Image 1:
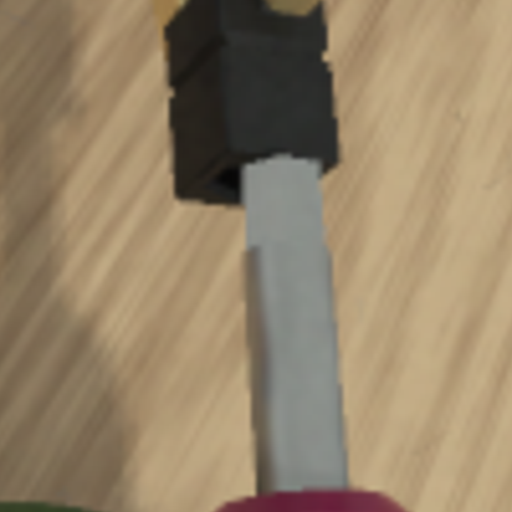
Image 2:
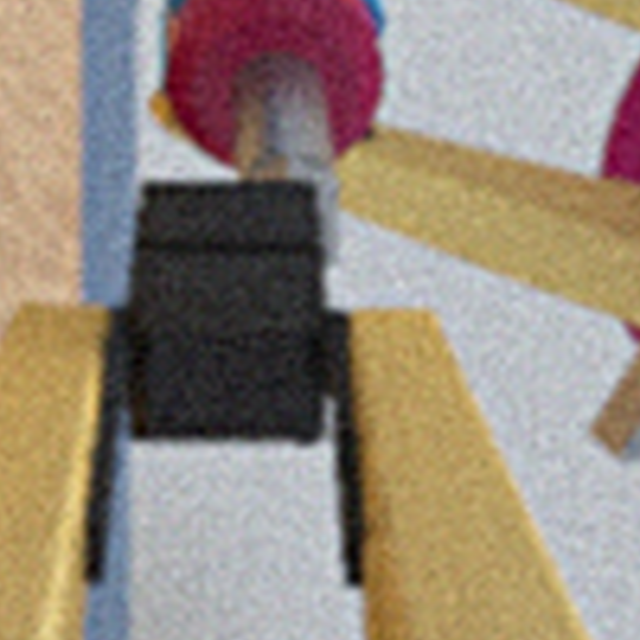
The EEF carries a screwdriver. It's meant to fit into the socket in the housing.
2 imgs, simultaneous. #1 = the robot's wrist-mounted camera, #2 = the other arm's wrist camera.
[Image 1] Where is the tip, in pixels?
(280, 167)
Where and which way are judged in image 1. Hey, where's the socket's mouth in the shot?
(256, 182)
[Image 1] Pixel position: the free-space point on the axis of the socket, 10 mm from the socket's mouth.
(264, 267)
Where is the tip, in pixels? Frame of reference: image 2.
(293, 244)
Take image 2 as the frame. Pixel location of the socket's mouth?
(228, 247)
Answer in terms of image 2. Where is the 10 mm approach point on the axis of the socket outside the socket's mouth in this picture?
(228, 198)
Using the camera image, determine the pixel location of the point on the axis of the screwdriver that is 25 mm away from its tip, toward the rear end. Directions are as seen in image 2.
(281, 134)
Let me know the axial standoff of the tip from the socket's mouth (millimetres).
0.4
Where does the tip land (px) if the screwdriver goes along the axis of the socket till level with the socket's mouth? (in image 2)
(293, 246)
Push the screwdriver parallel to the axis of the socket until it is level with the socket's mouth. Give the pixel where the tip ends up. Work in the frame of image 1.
(280, 163)
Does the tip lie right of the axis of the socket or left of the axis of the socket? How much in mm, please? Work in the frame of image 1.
2.8 mm right
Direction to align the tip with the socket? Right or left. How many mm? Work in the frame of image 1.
2.8 mm left
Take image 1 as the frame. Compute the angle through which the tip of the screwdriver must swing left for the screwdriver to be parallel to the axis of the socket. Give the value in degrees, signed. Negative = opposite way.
1
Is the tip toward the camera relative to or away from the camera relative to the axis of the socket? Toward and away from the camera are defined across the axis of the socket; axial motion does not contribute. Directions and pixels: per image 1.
Toward
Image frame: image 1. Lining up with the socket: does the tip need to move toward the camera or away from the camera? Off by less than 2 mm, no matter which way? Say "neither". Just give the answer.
Away
